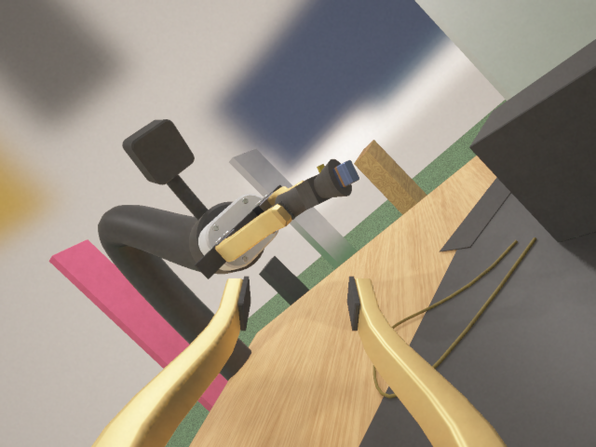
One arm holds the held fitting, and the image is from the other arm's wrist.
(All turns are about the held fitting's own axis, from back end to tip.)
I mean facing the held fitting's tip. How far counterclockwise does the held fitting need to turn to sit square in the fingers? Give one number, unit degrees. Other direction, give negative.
17

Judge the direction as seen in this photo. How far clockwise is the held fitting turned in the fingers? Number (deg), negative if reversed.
17
